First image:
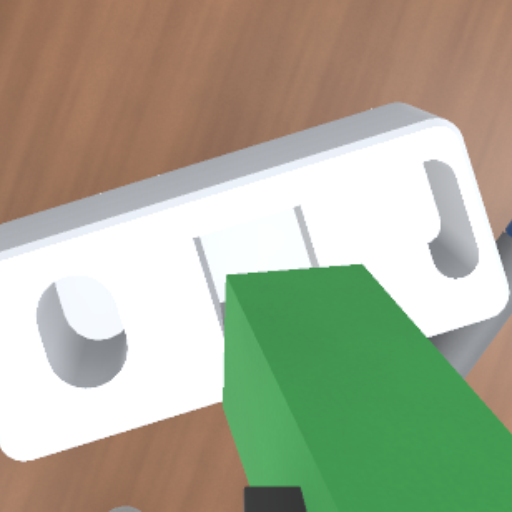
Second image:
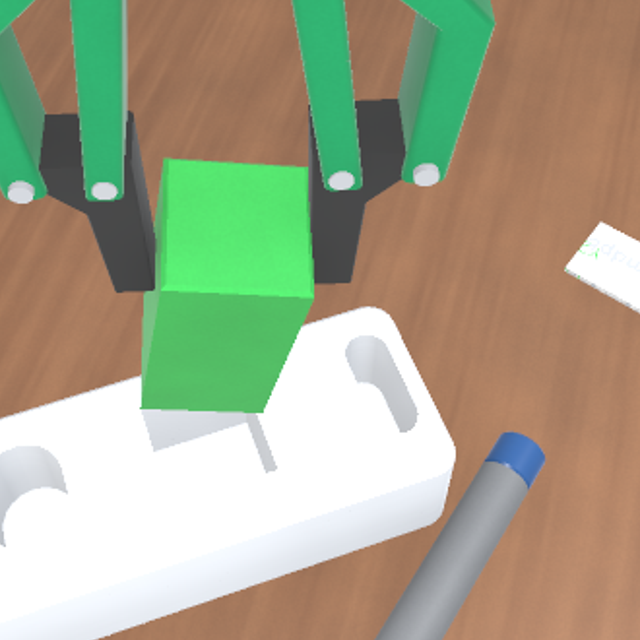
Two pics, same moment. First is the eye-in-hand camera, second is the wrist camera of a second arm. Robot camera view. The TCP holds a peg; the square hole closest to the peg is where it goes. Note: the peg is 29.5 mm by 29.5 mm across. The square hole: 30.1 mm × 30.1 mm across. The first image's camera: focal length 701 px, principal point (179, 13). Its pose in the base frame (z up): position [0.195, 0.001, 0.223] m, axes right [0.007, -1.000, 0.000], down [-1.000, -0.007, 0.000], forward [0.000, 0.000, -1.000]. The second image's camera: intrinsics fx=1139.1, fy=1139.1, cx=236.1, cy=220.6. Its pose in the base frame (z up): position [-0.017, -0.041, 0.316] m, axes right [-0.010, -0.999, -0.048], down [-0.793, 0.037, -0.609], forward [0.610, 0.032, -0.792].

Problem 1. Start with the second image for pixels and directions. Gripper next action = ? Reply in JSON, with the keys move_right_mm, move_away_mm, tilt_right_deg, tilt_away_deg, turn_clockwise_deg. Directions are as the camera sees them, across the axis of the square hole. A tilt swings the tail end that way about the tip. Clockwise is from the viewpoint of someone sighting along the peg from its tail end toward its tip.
{"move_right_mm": -1.5, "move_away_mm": -2.5, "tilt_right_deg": -9, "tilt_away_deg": 10, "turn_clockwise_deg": -17}

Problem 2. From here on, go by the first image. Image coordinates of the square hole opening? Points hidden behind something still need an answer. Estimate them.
(263, 275)

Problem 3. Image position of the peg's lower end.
(291, 332)

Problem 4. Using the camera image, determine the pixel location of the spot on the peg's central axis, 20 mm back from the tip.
(327, 396)

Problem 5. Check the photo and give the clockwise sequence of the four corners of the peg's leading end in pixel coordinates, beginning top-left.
(229, 276), (356, 265), (350, 385), (225, 399)

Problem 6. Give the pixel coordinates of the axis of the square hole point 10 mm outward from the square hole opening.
(268, 290)

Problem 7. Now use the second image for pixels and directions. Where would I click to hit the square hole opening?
(207, 438)

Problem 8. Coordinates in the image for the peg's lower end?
(201, 355)

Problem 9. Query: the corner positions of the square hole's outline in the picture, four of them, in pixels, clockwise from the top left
(139, 408), (242, 376), (278, 469), (170, 505)

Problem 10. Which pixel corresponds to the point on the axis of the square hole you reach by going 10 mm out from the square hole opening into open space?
(205, 421)

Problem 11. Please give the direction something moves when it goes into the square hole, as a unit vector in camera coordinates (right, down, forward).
[0.05, 0.61, 0.79]

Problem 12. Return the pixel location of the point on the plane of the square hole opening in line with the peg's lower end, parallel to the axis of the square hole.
(212, 429)

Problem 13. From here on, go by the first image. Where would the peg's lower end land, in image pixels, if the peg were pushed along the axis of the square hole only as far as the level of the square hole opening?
(267, 265)
